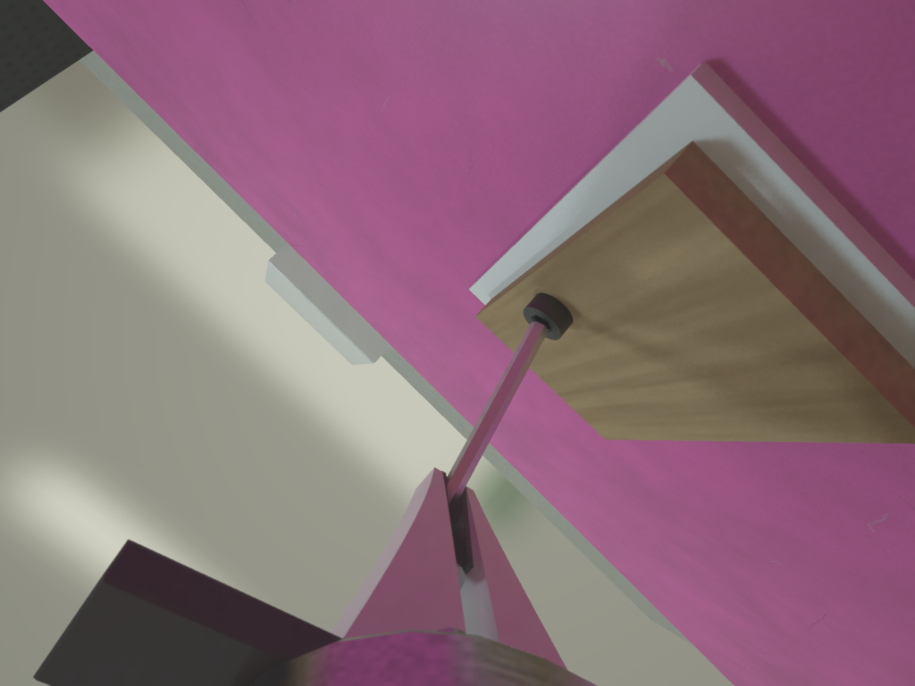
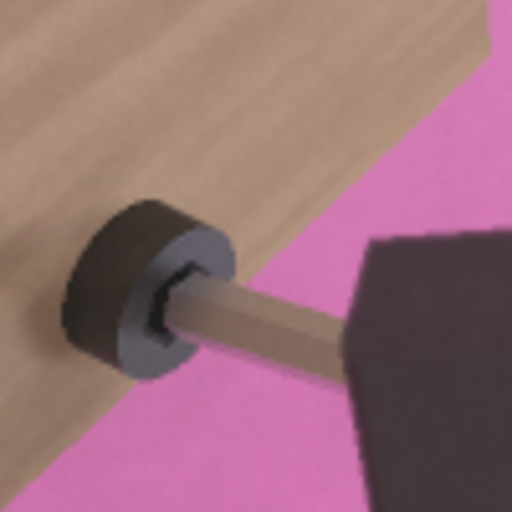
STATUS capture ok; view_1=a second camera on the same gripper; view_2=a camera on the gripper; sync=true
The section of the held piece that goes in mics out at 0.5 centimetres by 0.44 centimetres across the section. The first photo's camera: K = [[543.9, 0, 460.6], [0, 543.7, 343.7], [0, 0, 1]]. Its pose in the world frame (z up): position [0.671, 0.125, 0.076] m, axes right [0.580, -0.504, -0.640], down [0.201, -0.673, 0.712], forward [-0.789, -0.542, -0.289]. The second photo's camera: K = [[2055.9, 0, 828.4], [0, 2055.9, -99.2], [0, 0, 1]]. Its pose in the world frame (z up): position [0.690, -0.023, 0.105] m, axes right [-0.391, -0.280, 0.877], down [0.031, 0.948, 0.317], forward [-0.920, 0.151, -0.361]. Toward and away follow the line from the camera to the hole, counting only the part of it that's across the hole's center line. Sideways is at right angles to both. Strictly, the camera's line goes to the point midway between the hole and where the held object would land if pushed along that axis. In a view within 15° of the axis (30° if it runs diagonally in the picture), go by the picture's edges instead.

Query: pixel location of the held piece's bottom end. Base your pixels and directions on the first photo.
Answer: (540, 325)

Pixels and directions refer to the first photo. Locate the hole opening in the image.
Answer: (541, 323)

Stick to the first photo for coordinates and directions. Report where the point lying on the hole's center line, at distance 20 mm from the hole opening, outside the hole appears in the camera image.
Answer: (493, 380)

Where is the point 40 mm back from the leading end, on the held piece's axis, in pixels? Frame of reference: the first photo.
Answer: (466, 462)

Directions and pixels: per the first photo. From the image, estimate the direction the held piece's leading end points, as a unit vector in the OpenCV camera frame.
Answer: [0.48, -0.83, 0.26]

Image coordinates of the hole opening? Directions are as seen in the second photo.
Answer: (178, 303)

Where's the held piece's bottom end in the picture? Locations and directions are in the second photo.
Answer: (185, 304)

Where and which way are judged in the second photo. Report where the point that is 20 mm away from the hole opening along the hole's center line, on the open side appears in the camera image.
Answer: (395, 414)

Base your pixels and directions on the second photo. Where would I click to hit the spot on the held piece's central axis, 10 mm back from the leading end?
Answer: (286, 337)

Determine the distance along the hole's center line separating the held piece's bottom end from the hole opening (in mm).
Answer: 0.6 mm

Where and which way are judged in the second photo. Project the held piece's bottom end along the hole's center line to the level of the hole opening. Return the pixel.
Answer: (179, 301)

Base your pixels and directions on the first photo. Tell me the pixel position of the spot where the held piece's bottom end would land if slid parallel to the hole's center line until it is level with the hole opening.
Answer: (541, 324)

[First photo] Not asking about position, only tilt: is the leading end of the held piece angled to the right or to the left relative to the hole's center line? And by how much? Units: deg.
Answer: Left, 11°

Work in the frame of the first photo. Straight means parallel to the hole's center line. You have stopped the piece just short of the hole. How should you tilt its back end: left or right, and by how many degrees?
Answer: Left, 11°

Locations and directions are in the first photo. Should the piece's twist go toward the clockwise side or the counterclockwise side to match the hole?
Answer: counterclockwise

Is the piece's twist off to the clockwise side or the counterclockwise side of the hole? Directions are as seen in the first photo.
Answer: clockwise

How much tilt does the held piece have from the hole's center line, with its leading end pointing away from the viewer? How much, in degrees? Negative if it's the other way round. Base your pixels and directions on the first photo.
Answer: -2

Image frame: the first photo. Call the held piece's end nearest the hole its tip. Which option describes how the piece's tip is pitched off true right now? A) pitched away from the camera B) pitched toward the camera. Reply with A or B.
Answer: B
